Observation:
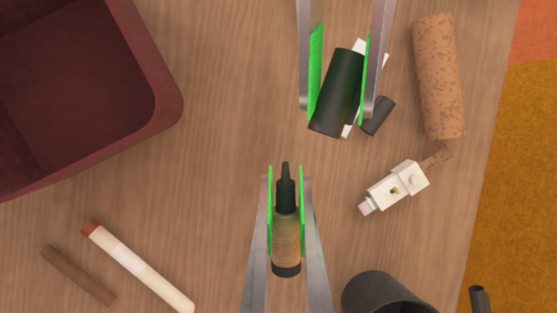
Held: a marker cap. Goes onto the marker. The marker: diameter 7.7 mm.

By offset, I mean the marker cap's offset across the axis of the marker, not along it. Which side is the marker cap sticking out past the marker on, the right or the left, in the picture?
right
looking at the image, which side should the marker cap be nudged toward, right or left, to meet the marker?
left
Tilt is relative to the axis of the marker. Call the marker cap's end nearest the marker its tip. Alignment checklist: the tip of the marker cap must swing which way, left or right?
right
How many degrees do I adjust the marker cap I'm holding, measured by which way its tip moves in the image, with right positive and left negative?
19°
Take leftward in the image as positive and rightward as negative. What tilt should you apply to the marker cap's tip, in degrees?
-19°
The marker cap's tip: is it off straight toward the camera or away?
Toward, by 18°.
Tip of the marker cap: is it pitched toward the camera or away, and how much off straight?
Toward, 18°
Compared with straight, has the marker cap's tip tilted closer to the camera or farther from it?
Closer to the camera.
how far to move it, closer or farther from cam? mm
farther, 4.2 mm
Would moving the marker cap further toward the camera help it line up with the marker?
No
